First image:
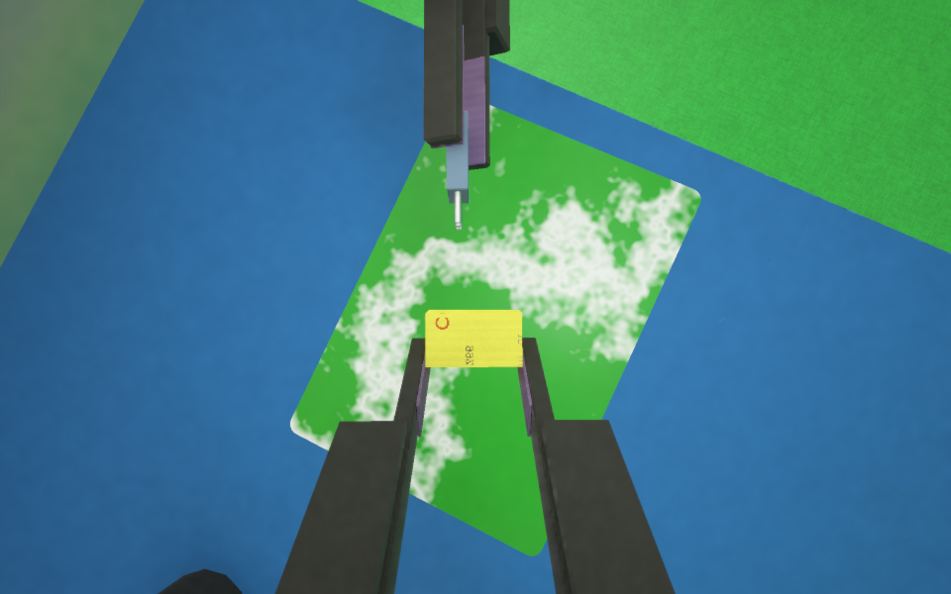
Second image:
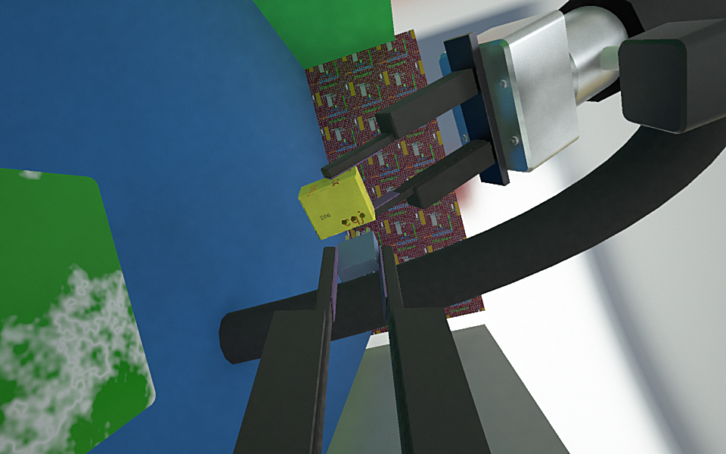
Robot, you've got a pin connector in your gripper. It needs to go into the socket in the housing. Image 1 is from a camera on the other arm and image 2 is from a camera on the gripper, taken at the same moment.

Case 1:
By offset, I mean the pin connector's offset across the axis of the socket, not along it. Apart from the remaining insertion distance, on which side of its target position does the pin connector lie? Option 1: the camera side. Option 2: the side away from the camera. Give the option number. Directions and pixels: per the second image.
1
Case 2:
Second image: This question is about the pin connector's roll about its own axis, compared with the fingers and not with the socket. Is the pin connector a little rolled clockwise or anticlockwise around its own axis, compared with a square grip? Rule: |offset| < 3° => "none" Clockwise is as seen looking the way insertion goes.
anticlockwise
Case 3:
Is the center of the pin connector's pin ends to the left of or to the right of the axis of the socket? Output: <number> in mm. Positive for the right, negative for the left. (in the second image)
2
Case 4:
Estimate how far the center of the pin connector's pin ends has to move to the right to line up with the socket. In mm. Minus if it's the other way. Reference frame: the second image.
-2
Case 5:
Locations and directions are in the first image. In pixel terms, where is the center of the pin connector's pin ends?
(458, 226)
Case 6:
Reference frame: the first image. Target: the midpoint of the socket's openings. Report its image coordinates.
(446, 311)
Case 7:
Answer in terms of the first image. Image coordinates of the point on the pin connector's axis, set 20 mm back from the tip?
(458, 159)
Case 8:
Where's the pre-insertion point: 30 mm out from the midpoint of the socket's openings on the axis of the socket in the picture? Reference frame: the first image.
(446, 212)
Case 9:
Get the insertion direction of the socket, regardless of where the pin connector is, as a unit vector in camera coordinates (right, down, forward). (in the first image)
[0.00, 1.00, -0.05]
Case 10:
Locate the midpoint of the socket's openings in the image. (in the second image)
(352, 219)
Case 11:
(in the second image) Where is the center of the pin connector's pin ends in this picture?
(357, 233)
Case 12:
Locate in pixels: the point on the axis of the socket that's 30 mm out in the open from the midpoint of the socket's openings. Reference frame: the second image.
(352, 247)
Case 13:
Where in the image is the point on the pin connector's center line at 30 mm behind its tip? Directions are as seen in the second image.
(358, 268)
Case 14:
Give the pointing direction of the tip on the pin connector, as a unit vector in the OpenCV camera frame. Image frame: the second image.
[-0.03, -0.46, 0.89]
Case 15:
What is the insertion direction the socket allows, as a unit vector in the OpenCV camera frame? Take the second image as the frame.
[-0.02, -0.46, 0.89]
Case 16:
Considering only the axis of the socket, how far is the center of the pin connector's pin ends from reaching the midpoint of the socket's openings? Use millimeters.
25 mm
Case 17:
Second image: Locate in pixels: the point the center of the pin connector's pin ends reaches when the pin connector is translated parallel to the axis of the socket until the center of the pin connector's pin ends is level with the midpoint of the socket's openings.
(357, 210)
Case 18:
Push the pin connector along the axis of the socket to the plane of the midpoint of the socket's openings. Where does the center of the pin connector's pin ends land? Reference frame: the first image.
(458, 310)
